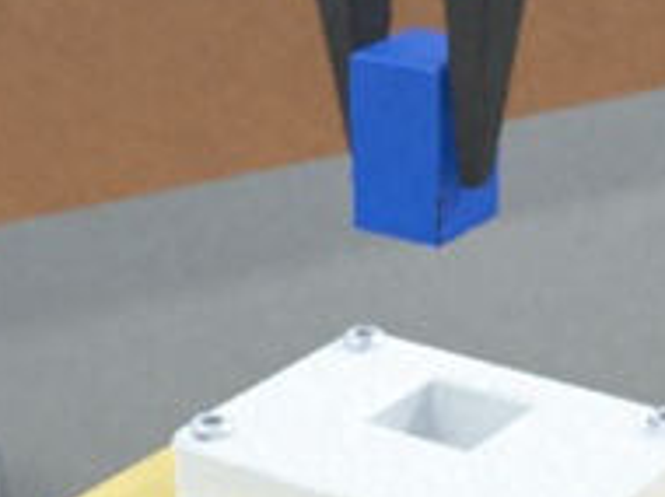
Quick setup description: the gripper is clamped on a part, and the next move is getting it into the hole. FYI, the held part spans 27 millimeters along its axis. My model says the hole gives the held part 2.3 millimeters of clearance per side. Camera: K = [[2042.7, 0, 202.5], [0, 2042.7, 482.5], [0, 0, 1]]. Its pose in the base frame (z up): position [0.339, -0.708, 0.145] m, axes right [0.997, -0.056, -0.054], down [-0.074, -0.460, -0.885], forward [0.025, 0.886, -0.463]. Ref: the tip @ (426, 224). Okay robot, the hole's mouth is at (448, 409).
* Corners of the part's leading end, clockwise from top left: (360, 230), (414, 202), (491, 218), (438, 248)
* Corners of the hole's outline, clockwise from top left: (359, 417), (431, 372), (537, 401), (466, 449)
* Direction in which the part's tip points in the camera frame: [0.06, 0.88, 0.47]
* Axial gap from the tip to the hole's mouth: 31 mm
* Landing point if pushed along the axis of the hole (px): (426, 409)
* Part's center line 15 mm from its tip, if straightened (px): (425, 128)
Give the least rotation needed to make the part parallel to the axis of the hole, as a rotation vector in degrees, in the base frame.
[0, 0, 0]
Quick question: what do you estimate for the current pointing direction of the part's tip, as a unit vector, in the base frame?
[0.01, 0.00, -1.00]
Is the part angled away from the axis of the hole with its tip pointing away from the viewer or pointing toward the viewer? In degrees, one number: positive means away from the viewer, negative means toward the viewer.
0
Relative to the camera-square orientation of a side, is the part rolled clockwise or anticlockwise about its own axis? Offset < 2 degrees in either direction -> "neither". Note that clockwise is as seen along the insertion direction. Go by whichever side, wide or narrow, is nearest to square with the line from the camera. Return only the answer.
Clockwise
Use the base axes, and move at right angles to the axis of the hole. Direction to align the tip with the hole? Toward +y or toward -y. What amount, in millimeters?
0 mm
